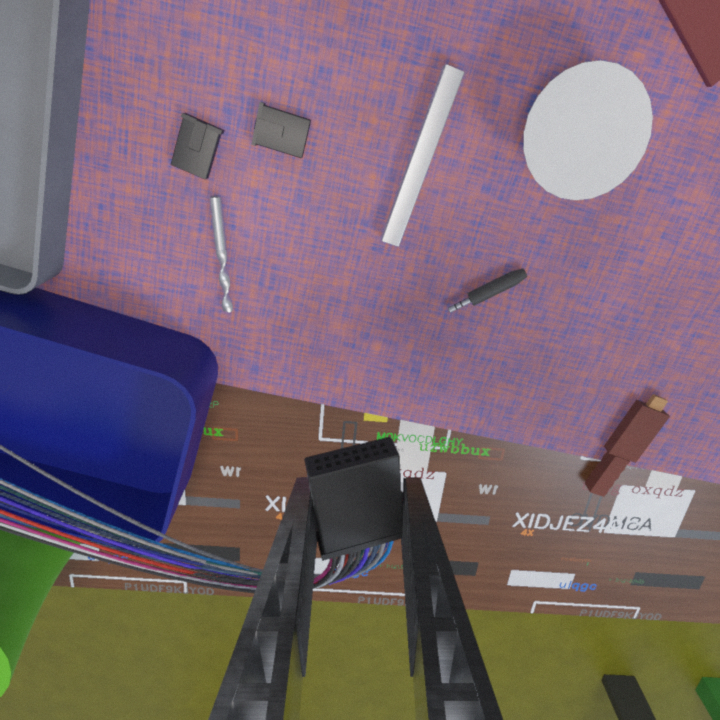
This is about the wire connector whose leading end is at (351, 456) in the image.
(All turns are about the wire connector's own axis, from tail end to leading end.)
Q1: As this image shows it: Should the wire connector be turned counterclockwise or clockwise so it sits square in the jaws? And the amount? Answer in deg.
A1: 15 deg clockwise

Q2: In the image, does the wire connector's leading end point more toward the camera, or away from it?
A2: Toward

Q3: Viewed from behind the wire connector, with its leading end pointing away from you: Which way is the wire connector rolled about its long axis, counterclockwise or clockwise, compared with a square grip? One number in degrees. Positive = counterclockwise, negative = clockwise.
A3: -15

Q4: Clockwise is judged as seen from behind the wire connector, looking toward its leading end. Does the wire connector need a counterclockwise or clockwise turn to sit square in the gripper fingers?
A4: Counterclockwise
